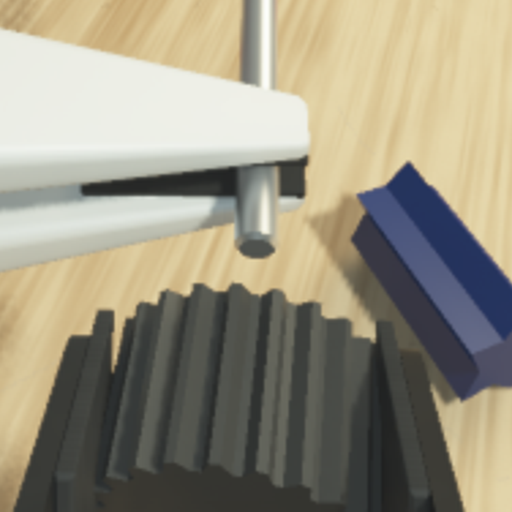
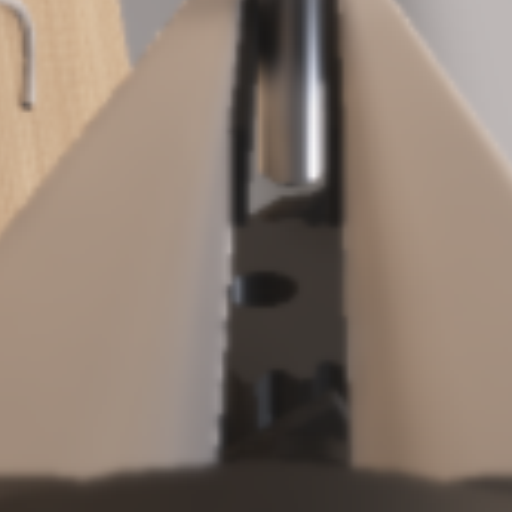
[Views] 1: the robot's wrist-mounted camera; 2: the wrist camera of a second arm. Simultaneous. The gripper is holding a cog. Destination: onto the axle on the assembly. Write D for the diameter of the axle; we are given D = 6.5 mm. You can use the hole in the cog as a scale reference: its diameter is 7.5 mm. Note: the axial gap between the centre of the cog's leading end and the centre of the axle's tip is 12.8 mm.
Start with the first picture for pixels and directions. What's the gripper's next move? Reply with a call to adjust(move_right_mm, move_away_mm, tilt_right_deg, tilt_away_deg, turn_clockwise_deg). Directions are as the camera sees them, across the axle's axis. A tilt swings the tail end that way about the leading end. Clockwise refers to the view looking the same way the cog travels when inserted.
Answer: adjust(0.6, -2.9, 6, 0, 0)
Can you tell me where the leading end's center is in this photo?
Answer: [250, 355]
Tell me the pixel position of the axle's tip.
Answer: [256, 249]
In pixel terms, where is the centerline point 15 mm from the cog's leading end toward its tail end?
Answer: [236, 485]
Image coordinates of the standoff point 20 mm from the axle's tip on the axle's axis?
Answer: [255, 404]
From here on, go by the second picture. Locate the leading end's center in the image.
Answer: [262, 289]
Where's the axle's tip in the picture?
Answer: [290, 173]
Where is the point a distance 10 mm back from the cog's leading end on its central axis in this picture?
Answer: [263, 379]
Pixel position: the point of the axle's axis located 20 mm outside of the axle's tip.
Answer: [291, 346]
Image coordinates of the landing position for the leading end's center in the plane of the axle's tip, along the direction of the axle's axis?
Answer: [261, 176]
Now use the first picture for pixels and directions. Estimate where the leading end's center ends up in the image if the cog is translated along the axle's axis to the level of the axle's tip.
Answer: [251, 260]
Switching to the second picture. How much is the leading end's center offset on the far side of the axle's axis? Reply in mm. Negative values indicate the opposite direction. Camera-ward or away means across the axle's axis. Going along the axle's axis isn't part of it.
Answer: -0.5
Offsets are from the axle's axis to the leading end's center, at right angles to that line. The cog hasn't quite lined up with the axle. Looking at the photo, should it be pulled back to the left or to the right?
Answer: It should be pulled back to the right.
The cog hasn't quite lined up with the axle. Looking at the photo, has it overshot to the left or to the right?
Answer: It has overshot to the left.
